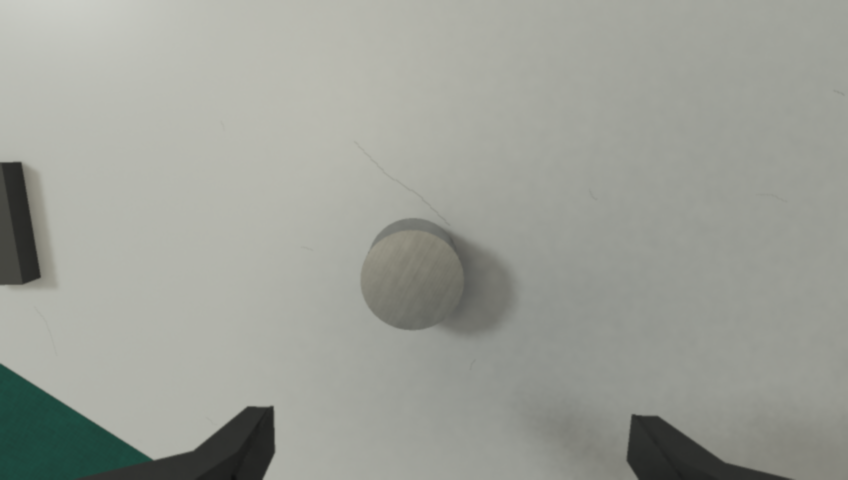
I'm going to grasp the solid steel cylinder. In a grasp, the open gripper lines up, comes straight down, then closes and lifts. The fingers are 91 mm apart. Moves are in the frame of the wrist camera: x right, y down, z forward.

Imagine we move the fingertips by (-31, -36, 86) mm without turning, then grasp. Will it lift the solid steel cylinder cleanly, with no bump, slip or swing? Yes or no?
Yes
